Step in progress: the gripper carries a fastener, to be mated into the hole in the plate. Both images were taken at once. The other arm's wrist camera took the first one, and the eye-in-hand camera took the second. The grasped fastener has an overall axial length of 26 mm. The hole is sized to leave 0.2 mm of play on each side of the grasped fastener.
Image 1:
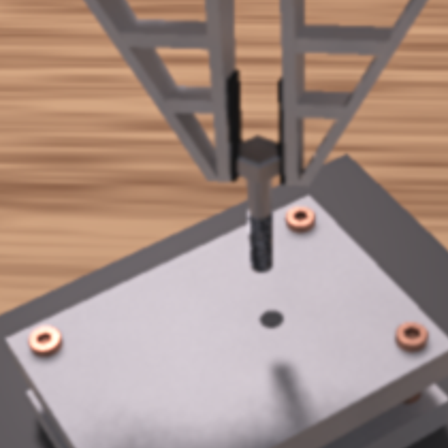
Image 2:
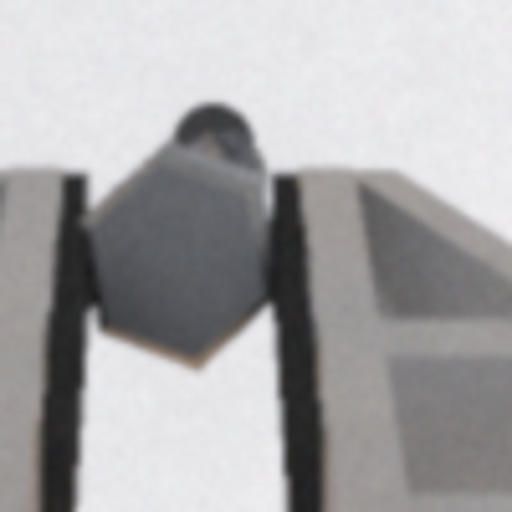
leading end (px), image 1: (261, 265)
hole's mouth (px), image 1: (271, 319)
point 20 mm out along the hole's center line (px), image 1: (264, 238)
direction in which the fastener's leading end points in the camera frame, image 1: [-0.02, 0.57, 0.82]
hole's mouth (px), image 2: (213, 147)
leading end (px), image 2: (225, 176)
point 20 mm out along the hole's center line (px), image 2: (205, 211)
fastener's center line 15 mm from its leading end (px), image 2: (200, 219)
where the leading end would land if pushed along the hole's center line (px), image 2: (228, 134)
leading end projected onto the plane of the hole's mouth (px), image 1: (266, 321)
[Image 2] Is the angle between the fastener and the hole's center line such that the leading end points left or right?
right
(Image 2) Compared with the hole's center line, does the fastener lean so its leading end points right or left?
right
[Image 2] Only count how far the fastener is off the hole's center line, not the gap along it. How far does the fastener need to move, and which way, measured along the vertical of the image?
0.6 mm toward the bottom
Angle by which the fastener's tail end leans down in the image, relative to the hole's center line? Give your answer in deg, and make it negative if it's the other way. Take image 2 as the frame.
-1.8
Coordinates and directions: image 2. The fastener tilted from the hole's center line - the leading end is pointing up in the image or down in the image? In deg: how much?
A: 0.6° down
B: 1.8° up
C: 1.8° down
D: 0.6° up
C
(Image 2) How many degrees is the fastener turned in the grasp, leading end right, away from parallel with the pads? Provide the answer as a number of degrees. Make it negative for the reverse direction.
4.7
